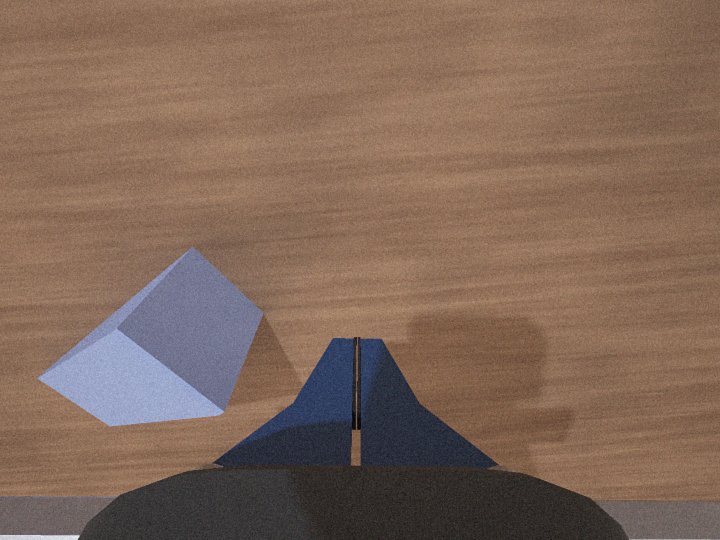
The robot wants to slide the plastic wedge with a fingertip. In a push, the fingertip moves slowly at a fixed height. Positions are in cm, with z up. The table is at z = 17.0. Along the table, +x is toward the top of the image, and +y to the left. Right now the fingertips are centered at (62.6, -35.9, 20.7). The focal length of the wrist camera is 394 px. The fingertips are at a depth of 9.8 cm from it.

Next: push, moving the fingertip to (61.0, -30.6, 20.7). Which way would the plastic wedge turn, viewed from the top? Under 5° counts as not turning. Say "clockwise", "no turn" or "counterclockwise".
no turn
